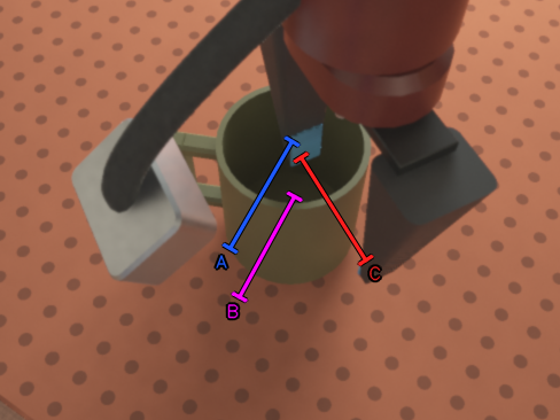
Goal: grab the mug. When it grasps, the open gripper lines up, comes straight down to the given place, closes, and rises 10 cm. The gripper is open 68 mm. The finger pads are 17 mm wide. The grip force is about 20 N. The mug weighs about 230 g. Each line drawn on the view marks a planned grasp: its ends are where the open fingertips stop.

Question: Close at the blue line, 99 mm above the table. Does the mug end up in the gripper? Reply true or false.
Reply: false
